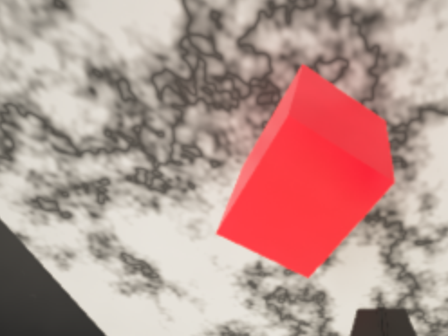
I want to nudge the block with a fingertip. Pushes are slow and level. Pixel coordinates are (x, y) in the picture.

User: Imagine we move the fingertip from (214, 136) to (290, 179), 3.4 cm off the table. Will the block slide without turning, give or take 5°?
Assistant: Yes.
